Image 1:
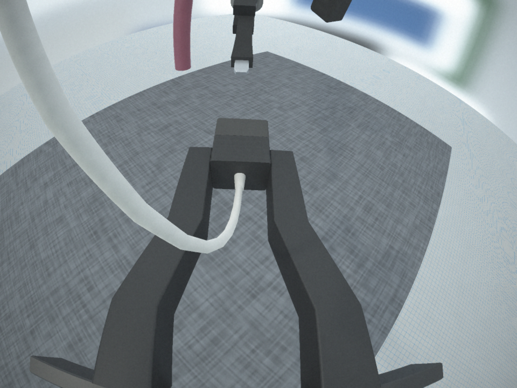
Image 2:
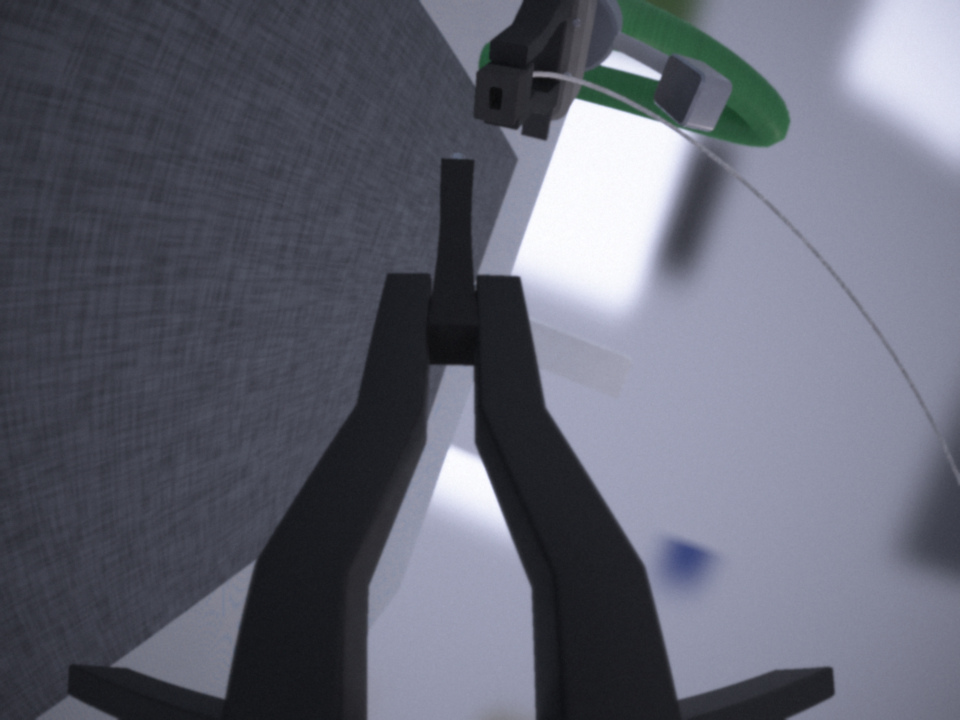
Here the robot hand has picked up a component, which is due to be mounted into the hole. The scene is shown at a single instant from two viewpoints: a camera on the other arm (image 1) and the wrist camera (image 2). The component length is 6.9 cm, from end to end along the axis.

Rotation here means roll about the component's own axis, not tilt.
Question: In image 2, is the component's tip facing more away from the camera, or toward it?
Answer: Away
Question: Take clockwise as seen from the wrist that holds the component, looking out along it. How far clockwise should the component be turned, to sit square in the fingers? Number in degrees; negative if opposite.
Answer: -1
